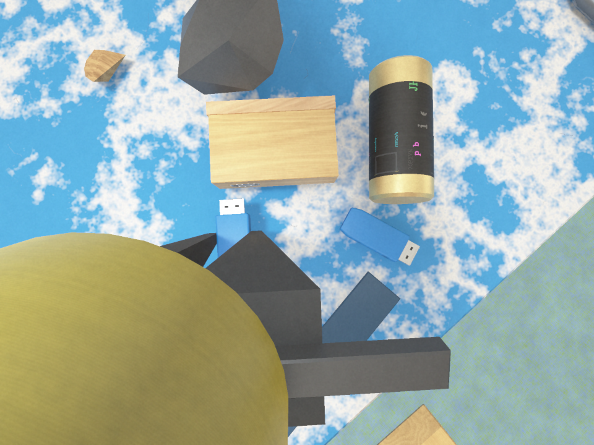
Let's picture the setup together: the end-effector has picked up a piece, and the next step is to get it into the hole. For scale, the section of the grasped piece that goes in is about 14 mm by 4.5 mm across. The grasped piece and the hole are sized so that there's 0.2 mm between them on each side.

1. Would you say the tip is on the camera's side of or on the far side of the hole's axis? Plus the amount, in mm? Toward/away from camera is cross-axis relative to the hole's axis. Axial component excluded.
Hard to tell from this view: probably between 0.0 mm and 14.0 mm to the far side. I'd look again from closer, or from another side.
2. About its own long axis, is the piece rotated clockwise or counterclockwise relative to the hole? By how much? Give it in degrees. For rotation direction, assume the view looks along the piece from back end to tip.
0 degrees
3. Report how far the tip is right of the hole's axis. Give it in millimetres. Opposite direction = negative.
-8.2
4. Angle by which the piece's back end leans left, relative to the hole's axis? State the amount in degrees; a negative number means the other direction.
-1
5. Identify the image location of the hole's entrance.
[245, 185]
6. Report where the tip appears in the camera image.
[232, 199]
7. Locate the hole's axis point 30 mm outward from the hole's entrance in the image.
[248, 235]
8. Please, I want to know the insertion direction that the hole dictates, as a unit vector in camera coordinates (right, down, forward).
[-0.06, -1.00, 0.07]
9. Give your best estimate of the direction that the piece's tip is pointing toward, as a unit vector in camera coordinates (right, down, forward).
[-0.07, -1.00, 0.07]
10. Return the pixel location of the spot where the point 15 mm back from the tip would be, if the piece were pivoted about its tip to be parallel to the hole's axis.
[233, 224]
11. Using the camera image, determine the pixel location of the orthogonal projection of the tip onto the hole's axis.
[246, 198]
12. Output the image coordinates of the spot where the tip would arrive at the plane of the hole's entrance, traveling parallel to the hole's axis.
[231, 186]
